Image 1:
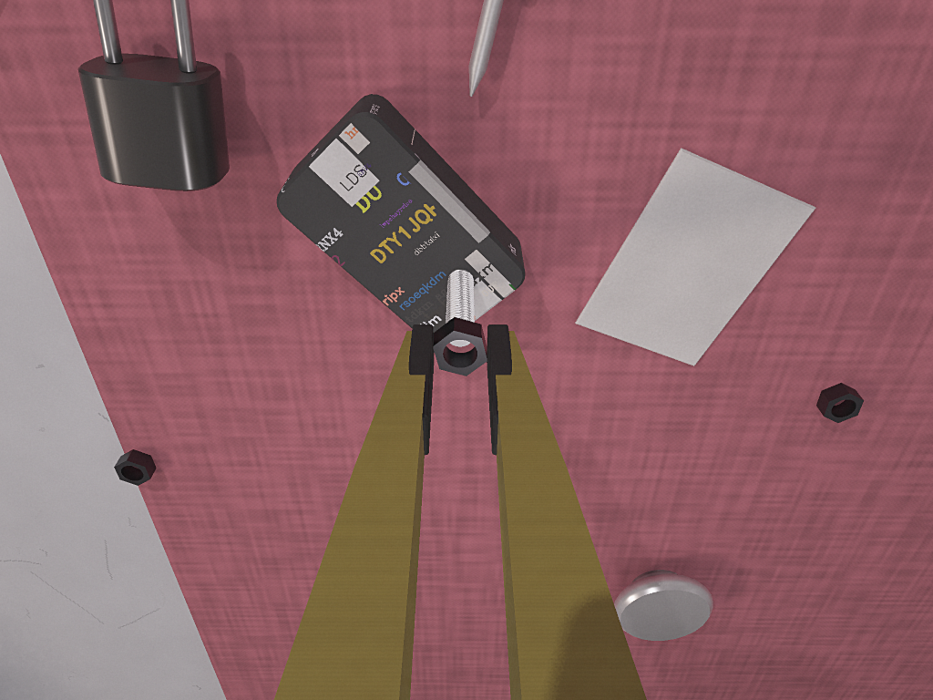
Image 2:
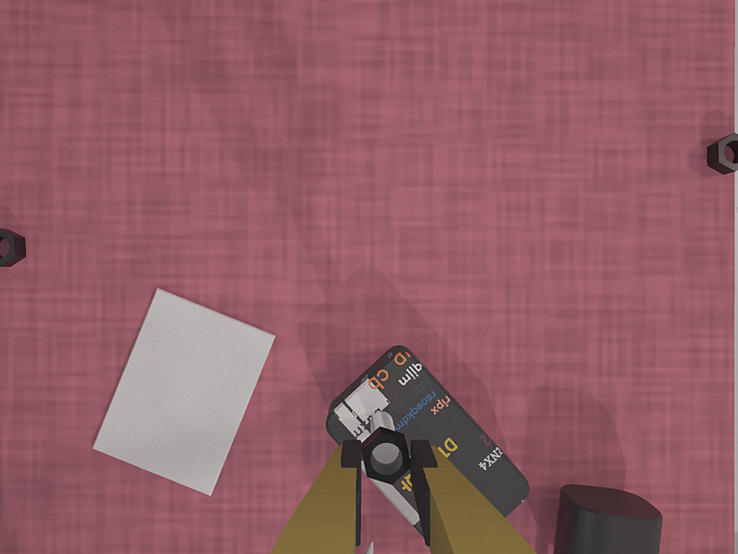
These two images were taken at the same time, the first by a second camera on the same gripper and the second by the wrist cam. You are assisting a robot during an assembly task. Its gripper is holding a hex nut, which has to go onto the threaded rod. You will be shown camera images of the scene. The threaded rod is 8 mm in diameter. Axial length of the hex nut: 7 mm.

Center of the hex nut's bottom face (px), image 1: (460, 339)
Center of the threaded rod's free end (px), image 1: (460, 335)
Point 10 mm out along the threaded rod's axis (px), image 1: (459, 357)
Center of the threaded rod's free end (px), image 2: (385, 450)
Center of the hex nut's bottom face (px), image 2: (385, 450)
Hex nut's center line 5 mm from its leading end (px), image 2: (386, 456)
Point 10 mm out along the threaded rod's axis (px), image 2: (387, 463)
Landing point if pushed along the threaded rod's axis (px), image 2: (385, 449)
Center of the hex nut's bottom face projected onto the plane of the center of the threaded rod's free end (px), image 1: (460, 336)
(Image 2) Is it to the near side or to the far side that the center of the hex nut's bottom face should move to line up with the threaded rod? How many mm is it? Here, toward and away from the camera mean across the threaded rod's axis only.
0 mm
